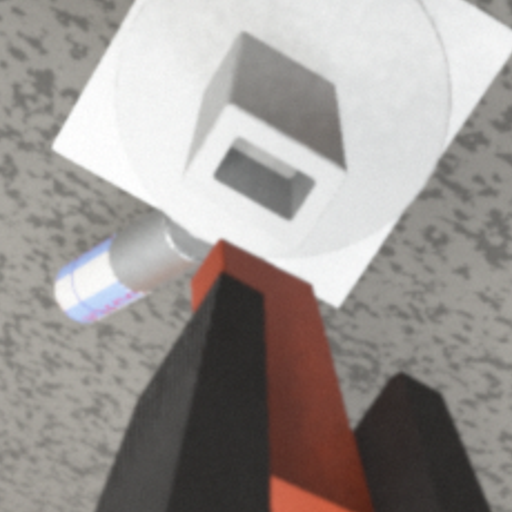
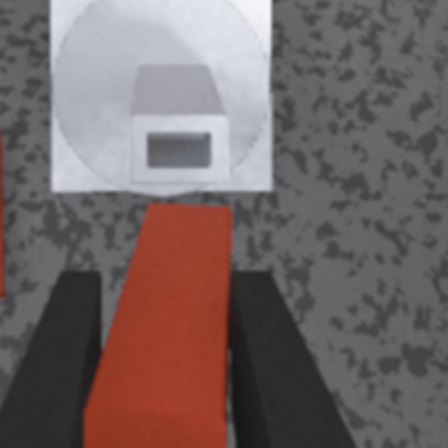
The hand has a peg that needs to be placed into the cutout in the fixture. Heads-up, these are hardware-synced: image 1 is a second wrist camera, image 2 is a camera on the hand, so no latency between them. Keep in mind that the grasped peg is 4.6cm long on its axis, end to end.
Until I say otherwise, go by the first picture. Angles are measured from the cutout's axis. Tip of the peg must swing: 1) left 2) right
2
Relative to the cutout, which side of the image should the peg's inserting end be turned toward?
Right
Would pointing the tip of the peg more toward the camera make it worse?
Yes
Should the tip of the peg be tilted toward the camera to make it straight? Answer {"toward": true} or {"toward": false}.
{"toward": false}
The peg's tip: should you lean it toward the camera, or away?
away
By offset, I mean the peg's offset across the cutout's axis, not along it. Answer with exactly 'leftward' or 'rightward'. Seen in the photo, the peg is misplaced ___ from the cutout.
leftward
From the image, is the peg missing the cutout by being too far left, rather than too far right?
Yes
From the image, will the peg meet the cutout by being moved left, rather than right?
No
